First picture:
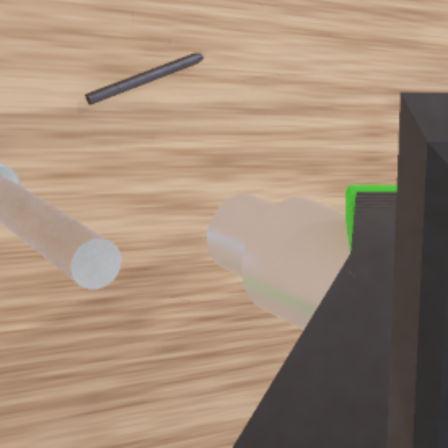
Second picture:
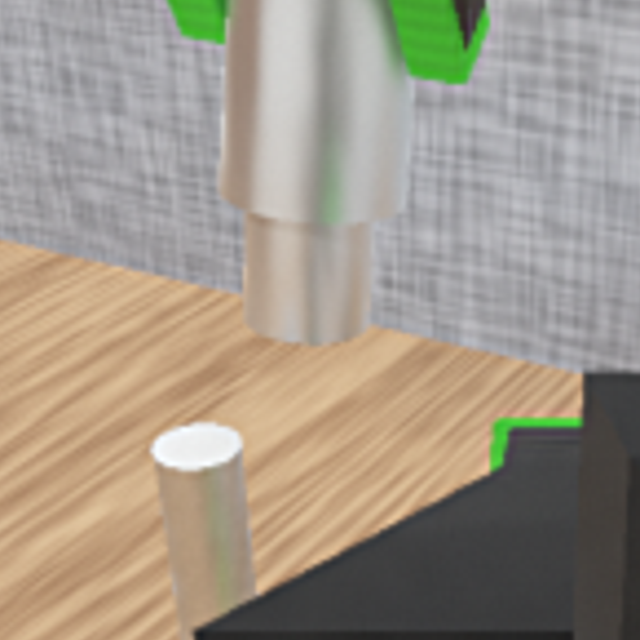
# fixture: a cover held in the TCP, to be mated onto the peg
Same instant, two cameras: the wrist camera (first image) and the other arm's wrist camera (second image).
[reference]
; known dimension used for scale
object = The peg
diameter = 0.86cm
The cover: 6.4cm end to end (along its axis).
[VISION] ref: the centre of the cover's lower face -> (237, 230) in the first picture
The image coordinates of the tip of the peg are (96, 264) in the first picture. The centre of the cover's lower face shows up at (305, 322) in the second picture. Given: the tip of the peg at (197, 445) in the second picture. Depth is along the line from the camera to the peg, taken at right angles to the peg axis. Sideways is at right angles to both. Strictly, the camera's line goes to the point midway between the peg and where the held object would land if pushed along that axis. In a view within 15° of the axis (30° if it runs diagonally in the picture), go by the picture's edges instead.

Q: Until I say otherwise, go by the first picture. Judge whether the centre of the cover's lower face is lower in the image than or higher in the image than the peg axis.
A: higher

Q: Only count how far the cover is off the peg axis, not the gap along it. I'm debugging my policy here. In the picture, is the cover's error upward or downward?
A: Upward

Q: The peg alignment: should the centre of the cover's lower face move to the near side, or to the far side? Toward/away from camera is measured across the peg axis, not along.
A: near side

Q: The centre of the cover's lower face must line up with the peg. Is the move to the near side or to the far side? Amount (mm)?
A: near side, 20.0 mm

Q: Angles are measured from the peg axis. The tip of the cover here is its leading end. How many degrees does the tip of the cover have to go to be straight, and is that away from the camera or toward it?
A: 8.1°, away from the camera

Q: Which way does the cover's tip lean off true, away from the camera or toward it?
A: Toward
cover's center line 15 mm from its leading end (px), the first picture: (292, 256)
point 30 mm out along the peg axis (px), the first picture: (178, 321)
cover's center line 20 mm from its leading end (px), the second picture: (316, 140)
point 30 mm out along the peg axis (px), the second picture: (158, 140)
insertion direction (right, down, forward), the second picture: [0.03, 0.84, 0.54]
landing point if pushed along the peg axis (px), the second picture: (306, 335)
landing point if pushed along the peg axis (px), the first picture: (233, 228)

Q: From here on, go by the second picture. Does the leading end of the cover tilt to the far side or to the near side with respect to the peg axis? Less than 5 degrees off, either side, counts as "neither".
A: neither
